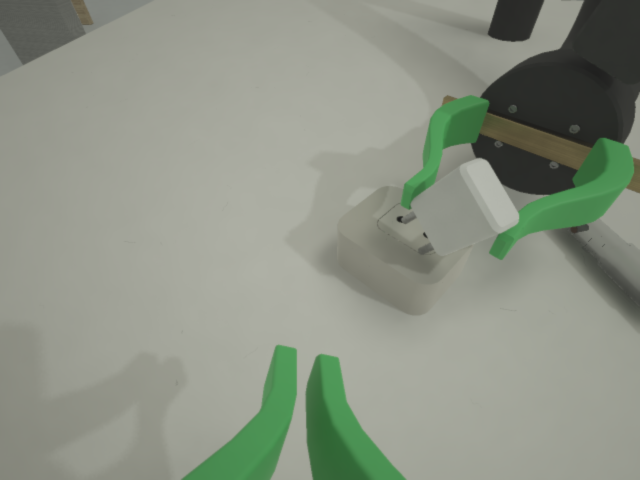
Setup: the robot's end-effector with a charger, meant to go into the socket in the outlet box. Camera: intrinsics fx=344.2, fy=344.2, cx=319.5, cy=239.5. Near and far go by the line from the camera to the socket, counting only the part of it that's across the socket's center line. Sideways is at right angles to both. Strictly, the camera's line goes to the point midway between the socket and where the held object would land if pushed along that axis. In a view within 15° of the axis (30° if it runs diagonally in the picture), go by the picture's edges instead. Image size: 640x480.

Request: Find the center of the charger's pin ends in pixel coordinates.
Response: (412, 236)
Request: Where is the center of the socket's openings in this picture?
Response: (414, 226)
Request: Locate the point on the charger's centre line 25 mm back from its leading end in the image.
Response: (442, 219)
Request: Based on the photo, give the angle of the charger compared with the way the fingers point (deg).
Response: 90 degrees
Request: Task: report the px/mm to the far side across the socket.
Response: 1.2
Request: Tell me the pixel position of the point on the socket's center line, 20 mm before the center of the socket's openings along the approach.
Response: (421, 201)
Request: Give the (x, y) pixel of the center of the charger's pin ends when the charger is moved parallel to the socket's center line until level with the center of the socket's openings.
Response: (410, 245)
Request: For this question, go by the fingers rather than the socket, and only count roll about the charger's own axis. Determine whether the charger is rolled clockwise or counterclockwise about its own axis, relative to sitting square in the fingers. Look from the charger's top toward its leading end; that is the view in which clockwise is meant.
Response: clockwise
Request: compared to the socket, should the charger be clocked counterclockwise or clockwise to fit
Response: counterclockwise
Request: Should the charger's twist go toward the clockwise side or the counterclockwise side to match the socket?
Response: counterclockwise
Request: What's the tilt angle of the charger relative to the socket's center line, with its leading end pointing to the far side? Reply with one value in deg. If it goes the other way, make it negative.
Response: 14
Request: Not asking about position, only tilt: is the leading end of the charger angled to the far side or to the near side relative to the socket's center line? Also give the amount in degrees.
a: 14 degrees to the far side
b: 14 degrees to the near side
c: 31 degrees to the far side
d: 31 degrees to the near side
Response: a
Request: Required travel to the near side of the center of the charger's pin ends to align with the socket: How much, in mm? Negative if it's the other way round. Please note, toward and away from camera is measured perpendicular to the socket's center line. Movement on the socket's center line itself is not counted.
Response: -15.4
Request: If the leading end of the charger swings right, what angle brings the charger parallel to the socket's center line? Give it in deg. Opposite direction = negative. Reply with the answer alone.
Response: 28
